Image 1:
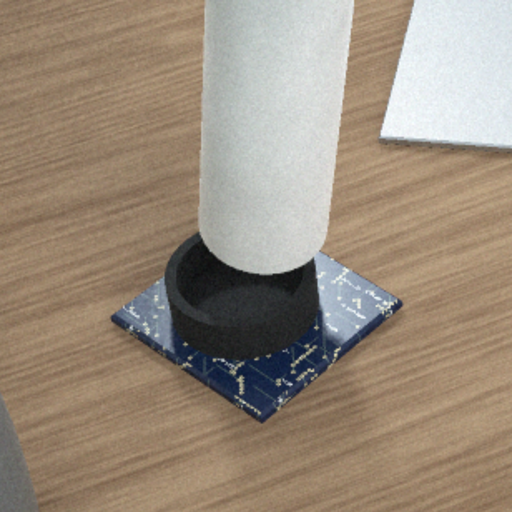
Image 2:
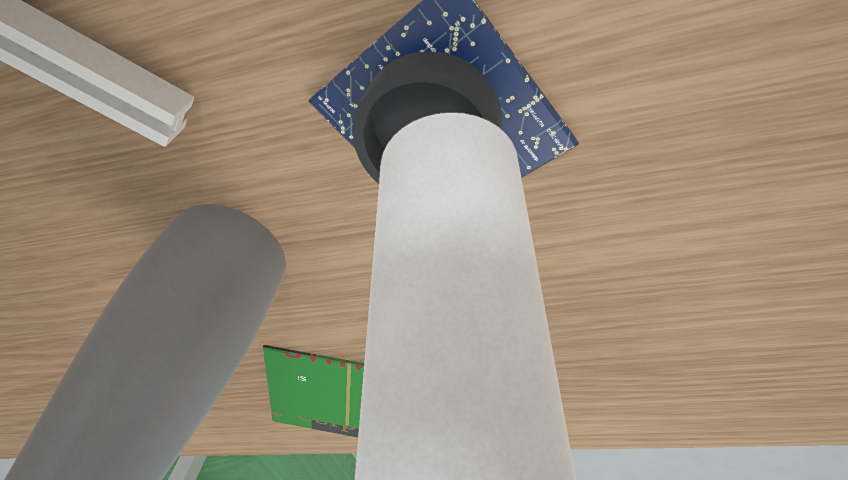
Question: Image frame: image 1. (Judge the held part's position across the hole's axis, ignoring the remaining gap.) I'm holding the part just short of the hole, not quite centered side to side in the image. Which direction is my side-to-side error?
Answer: Rightward.
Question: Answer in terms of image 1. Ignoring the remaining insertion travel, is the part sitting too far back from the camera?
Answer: Yes.
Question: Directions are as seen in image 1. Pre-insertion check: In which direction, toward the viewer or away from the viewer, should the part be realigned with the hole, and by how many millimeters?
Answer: Toward the viewer, 1 mm
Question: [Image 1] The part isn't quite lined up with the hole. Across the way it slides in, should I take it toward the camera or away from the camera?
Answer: toward
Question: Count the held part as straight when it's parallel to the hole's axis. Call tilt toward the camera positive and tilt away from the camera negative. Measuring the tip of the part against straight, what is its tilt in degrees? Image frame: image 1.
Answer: -8°
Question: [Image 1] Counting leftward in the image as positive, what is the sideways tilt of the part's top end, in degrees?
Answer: -8°
